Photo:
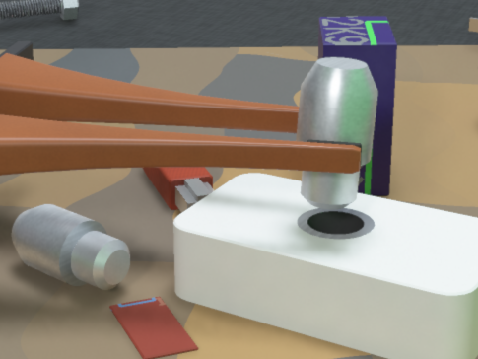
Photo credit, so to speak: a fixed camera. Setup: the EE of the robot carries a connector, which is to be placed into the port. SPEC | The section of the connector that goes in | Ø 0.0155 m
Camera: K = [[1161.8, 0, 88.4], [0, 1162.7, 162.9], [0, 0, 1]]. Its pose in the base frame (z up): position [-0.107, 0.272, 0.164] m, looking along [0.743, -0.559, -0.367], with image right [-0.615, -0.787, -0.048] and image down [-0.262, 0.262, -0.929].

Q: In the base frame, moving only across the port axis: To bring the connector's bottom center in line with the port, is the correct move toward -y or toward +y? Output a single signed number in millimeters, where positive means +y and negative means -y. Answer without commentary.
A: -4.8
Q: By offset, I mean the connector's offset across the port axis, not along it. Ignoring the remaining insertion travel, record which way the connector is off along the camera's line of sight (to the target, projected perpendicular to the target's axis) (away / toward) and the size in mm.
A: Toward, 4.3 mm
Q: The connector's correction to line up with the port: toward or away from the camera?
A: Away
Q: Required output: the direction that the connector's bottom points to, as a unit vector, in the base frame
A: [0.01, 0.09, -1.00]
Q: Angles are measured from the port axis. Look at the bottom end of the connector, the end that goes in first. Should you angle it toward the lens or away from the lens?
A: away
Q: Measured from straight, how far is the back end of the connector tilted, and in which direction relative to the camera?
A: 4°, away from the camera
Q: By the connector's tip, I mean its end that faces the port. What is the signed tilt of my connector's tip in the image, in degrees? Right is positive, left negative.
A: -4°
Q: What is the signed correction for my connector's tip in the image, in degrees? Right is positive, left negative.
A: 4°
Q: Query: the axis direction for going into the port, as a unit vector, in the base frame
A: [0.00, 0.00, -1.00]
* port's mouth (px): (335, 222)
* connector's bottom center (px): (327, 202)
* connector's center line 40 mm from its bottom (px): (341, 63)
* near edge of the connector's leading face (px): (327, 209)
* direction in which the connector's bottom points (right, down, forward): [-0.03, 0.95, 0.32]
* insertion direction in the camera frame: [0.05, 0.93, 0.37]
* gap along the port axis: 8.0 mm
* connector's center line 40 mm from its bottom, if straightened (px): (331, 65)
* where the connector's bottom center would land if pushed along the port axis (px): (326, 228)
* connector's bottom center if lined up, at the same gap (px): (336, 196)
